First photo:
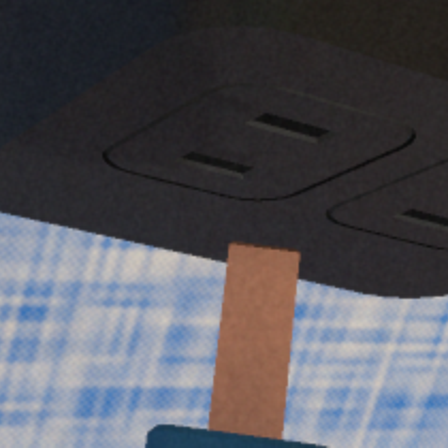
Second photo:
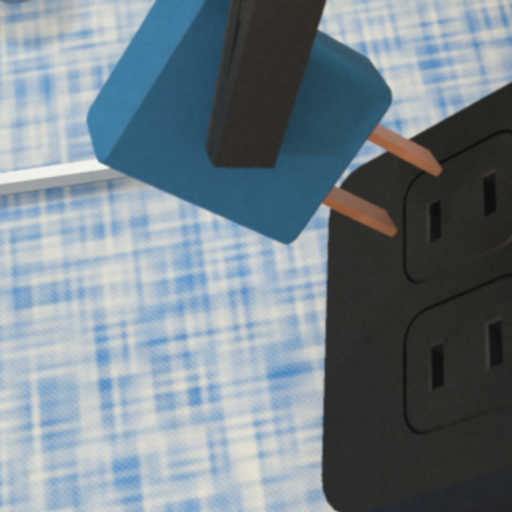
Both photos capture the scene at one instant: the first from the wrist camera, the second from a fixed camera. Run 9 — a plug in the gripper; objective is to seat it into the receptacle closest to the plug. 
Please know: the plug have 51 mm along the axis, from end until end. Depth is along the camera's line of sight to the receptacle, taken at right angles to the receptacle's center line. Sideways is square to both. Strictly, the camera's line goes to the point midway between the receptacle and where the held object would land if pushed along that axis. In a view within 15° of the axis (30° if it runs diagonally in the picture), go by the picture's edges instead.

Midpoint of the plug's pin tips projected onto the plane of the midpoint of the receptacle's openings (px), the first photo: (264, 153)
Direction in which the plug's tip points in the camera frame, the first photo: [0.13, -0.88, 0.45]
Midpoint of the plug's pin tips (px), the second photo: (412, 194)
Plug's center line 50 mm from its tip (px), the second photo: (147, 61)
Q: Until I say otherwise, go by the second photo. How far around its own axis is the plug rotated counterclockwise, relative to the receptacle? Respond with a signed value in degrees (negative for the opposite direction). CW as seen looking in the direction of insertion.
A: 32
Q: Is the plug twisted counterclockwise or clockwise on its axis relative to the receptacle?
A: Counterclockwise
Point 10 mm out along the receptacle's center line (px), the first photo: (251, 249)
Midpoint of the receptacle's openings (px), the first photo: (254, 147)
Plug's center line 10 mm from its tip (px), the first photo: (251, 373)
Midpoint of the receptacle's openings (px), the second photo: (460, 207)
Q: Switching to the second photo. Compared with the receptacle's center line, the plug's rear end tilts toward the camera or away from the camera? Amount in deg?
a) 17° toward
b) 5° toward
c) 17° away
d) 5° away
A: d
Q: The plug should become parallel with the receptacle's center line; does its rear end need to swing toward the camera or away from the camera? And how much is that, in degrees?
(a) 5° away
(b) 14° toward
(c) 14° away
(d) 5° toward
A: d
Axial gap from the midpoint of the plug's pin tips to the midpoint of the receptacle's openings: 10.9 mm
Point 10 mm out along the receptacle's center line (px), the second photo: (419, 186)
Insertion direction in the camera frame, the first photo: [0.05, -0.88, 0.48]
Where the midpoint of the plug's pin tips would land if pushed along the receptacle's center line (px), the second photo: (457, 217)
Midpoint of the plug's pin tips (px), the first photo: (262, 264)
